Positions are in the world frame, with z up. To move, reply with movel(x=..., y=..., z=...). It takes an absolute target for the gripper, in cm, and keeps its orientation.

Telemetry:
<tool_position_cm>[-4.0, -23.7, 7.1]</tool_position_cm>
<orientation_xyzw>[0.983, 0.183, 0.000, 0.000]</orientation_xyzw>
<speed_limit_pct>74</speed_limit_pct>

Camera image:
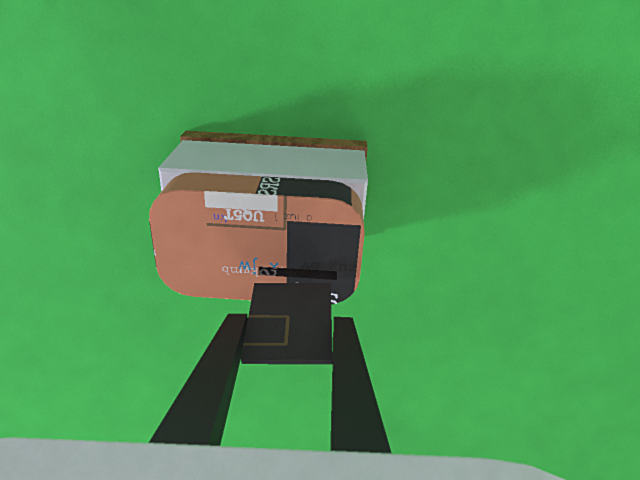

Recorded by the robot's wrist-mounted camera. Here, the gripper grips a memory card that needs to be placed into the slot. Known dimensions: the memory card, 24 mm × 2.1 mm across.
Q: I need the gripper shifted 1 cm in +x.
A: movel(x=-3.0, y=-23.7, z=7.1)
